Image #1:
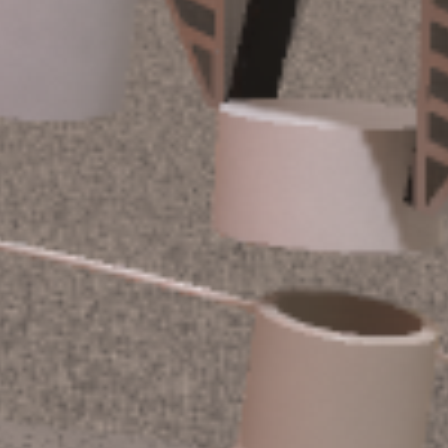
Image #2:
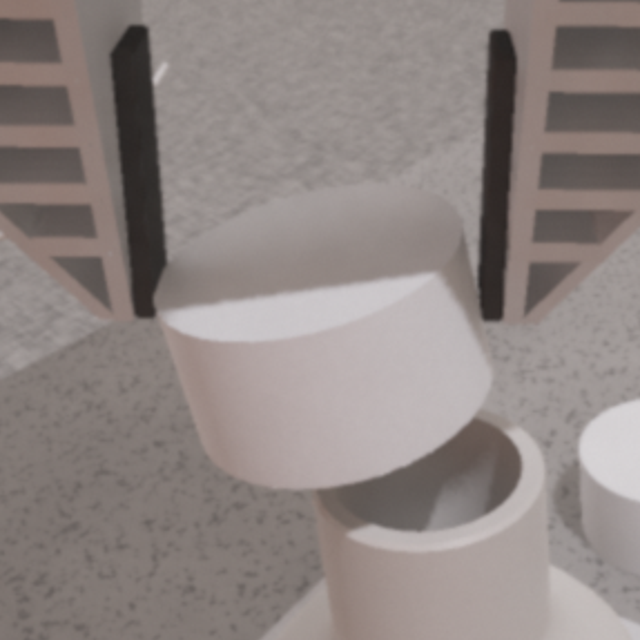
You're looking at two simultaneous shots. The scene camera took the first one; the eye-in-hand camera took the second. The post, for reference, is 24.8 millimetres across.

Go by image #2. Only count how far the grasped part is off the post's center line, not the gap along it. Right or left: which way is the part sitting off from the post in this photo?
left
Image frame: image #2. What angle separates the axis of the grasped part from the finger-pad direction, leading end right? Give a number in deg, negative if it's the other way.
13
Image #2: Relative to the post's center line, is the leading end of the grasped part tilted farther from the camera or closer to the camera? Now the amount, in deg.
1° closer
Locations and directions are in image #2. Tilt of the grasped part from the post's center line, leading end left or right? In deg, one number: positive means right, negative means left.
7
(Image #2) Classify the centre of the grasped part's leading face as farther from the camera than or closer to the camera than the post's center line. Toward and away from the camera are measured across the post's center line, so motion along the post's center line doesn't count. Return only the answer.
farther
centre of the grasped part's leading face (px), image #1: (327, 235)
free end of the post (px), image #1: (349, 314)
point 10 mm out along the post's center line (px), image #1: (359, 242)
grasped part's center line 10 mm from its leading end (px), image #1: (330, 162)
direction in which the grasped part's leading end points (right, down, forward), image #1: [-0.04, 1.00, 0.06]
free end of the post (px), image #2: (426, 468)
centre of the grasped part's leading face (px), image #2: (346, 393)
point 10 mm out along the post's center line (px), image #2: (419, 389)
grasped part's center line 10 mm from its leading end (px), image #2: (323, 312)
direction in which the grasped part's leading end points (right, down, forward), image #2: [0.21, 0.88, 0.42]
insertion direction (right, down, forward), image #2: [0.09, 0.90, 0.43]
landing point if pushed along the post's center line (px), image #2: (355, 460)
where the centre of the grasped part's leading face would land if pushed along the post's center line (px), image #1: (318, 297)
